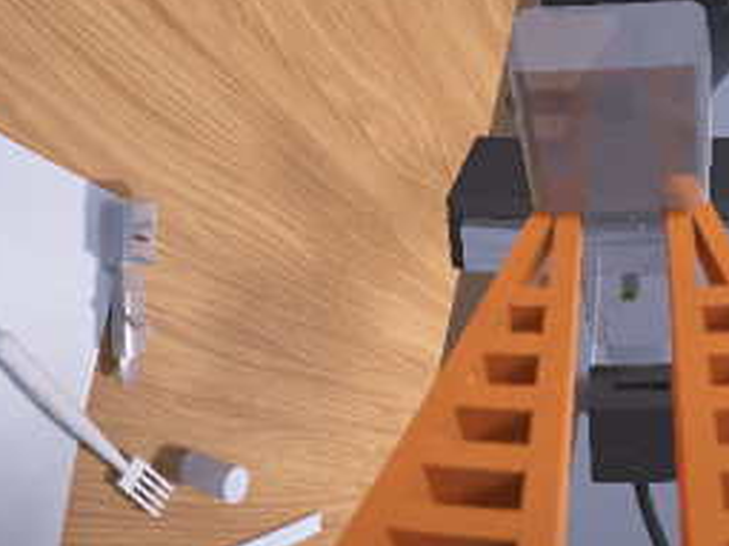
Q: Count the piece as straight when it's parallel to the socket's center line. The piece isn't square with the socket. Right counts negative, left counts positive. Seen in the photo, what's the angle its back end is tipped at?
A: 2.7°

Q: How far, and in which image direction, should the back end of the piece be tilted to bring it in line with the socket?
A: 2.7° to the right

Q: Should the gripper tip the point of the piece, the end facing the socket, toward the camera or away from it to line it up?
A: Toward the camera
